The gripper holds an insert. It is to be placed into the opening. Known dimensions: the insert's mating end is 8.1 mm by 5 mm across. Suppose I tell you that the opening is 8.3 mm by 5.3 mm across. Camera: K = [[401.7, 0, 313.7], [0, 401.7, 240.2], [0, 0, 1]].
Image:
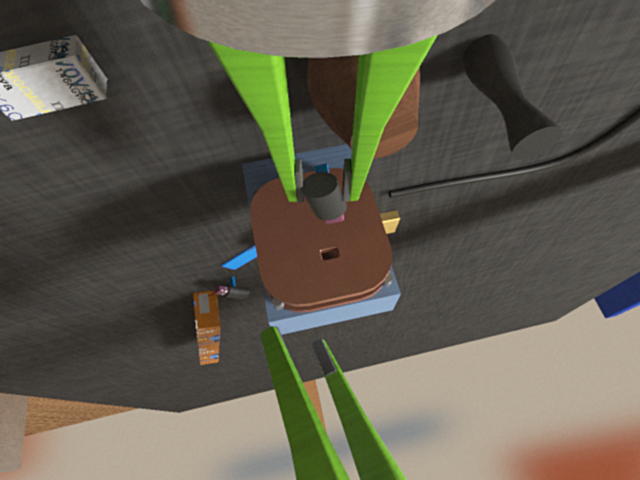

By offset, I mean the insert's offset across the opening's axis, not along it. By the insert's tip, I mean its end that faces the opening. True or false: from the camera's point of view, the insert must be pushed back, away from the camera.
False

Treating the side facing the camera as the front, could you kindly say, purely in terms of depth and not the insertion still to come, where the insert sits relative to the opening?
Behind it

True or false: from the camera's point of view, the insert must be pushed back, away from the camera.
False

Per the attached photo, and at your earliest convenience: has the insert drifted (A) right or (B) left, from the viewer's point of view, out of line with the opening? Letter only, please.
A

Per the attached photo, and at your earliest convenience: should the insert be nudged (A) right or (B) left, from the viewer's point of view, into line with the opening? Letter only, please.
B

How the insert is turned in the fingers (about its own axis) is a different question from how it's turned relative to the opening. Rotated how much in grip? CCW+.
+7°

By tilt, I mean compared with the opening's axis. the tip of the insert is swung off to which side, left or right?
right

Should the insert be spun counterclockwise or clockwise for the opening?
Counterclockwise

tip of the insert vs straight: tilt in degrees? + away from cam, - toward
+9°

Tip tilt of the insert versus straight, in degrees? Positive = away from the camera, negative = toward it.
+9°
